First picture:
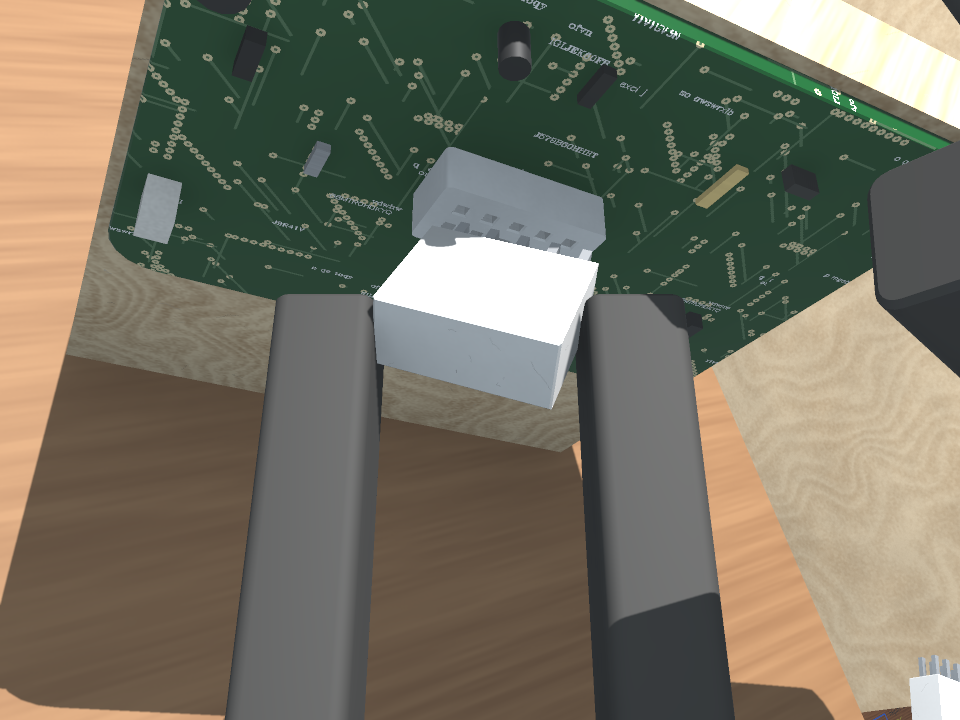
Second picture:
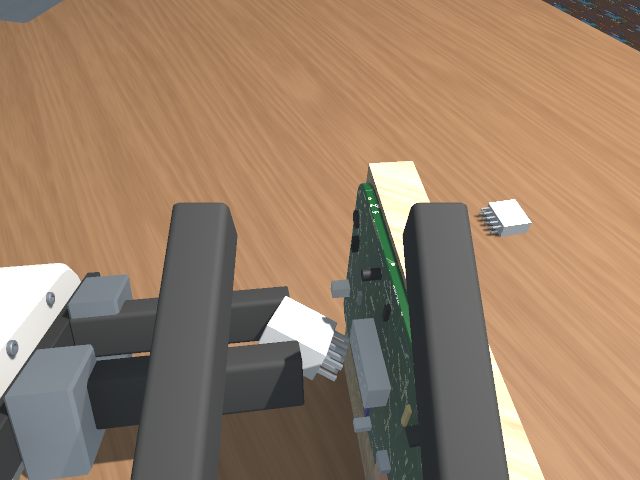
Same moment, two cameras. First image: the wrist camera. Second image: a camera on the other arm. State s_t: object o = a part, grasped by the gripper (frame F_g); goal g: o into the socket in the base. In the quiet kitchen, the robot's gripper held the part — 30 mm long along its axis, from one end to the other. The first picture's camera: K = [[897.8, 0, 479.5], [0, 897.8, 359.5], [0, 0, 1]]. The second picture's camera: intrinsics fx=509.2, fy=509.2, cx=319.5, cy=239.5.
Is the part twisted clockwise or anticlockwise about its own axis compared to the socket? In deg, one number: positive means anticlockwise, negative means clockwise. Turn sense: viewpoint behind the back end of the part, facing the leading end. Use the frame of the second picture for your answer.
27

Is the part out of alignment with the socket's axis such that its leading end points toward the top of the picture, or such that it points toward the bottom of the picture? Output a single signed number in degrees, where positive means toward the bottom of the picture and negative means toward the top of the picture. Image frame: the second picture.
33

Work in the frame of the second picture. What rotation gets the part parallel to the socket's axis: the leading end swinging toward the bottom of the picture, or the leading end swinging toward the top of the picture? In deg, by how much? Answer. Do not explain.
Up, 33 deg

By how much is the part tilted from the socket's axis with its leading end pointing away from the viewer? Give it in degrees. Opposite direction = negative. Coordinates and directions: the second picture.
-1

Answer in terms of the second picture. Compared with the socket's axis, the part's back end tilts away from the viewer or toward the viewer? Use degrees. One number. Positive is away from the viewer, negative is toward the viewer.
1

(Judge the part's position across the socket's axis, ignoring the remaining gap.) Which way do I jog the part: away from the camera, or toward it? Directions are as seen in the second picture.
away

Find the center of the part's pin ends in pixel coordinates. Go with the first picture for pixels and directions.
x=523, y=254

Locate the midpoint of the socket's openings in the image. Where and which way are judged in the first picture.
x=509, y=236

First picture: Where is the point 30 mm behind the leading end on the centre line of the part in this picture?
x=462, y=354

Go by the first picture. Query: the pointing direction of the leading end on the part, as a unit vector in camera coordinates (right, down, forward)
[0.31, -0.54, 0.78]

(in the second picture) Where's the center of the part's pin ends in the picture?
x=342, y=358

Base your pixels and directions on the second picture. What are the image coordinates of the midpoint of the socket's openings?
x=358, y=363

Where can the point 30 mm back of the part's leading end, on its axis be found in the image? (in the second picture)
x=270, y=321

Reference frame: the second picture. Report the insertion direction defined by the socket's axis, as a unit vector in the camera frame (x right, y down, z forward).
[0.99, -0.08, 0.12]

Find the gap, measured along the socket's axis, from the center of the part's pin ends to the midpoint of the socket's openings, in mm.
6.4 mm

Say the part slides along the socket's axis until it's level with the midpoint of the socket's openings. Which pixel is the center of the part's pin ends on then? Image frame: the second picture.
x=359, y=357

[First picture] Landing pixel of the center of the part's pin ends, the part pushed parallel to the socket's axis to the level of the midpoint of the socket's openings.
x=522, y=222
